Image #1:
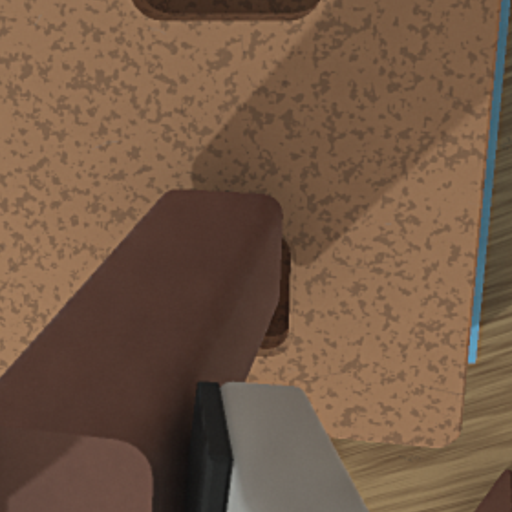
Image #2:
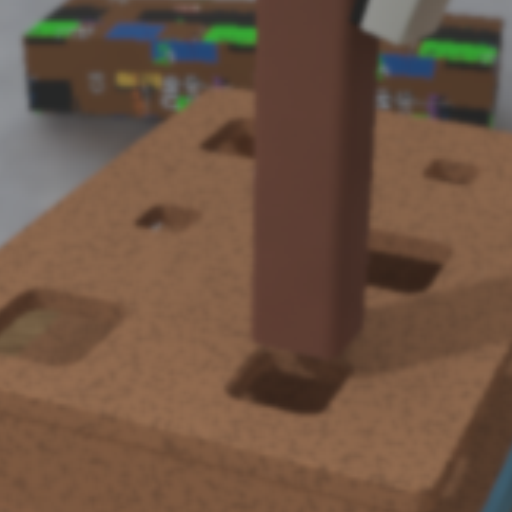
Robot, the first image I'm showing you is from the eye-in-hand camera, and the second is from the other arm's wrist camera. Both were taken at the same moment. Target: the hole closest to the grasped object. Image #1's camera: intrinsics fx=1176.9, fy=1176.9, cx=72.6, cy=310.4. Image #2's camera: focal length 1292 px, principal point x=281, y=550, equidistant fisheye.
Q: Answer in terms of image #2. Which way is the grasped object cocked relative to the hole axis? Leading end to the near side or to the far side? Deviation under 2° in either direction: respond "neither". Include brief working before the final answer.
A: If it were straight, the grasped object would be seen about 59° from end-on
It's seen about 63° from end-on
Its rear end leans 63 - 59 = 4° to the far side, so its leading end points to the near side
So: Near side

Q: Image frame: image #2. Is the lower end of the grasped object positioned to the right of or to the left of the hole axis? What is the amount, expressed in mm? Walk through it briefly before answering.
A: Leading end at x=307, y=332, hole at x=290, y=378
Gap along the axis ≈ 6.0 mm
Pushed straight in, it lands at x=307, y=356
Its miss has a component of 17.3 px right
Scale that way ≈ 4.8 px/mm
Offset = 17.3 / 4.8 = 3.6 mm
So: 3.6 mm right

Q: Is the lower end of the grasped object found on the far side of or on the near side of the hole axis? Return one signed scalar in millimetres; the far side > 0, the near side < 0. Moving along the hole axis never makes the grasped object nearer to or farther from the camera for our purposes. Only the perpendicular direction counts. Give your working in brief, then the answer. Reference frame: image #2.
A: Image #2: leading end at x=307, y=332, hole at x=290, y=378
Image #1: leading end at x=218, y=252, hole at x=224, y=291
Let g be the gap along the axis, d the offset away from image #2's camera, and s the offset to the right in image #2
s ≈ 3.6 mm
In image #2 it looks 9.7 mm out along the axis: 0.84 g + 0.54 d = 9.7
In image #1 it looks -5.2 mm out along the axis: 0.43 g - 0.65 d - 0.63 s = -5.2
Solving: g = 6.1 mm, d = 8.5 mm
So: +8.5

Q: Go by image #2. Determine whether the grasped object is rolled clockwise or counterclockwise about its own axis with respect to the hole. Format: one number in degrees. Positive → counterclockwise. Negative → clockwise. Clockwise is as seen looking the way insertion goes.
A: -1

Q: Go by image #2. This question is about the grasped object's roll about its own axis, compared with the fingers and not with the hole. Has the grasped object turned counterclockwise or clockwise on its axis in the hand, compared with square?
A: Counterclockwise

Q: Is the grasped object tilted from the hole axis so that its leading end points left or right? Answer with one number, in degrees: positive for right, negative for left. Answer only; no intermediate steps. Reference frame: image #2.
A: -1

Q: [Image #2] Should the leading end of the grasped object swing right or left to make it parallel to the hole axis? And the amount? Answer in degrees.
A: 1° right
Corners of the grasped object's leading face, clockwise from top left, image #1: x=157, y=187, x=283, y=194, x=278, y=315, x=157, y=305
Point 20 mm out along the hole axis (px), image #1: x=200, y=344
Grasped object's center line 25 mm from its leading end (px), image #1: x=184, y=306
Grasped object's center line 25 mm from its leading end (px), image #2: x=312, y=220
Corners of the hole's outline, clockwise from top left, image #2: x=264, y=344, x=355, y=364, x=318, y=416, x=222, y=393
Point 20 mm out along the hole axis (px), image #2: x=290, y=292
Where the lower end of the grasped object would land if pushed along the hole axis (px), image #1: x=225, y=238

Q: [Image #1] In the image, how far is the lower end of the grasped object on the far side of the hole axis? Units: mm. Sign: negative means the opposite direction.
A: -8.6

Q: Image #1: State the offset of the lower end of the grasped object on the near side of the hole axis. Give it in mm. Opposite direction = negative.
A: +8.6
